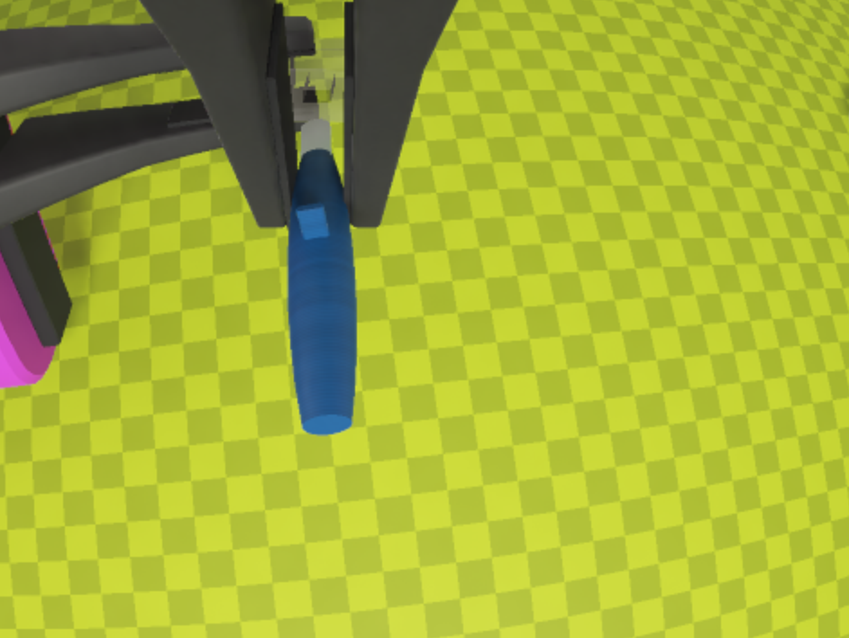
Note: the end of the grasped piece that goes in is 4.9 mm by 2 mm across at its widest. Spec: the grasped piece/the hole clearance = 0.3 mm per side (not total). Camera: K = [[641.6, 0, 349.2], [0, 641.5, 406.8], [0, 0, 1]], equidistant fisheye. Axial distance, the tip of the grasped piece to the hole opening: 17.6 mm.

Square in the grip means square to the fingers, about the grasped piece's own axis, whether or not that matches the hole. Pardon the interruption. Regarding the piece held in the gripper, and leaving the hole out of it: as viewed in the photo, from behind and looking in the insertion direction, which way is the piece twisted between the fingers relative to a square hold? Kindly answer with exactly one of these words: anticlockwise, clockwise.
anticlockwise
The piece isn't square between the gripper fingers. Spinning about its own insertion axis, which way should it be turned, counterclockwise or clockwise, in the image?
clockwise
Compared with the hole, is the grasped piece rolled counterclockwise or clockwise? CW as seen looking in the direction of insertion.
counterclockwise
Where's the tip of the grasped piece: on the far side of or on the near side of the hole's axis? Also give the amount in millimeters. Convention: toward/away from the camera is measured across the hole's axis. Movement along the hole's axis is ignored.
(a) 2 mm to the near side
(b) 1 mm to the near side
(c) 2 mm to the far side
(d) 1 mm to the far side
a
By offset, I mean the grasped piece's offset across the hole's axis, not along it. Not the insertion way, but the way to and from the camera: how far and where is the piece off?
2 mm too close to the camera
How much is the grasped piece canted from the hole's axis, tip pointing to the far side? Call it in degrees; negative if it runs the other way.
-4
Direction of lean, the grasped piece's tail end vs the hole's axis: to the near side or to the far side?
far side
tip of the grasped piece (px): [315, 121]
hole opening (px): [316, 96]
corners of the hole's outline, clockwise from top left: [302, 90], [330, 90], [330, 102], [302, 102]
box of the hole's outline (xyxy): [302, 90, 330, 102]
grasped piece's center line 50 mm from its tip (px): [323, 335]
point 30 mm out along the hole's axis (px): [297, 163]
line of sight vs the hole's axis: 22°
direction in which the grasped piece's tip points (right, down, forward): [-0.06, -0.81, 0.58]
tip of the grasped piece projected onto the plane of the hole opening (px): [325, 87]
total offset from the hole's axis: 3 mm
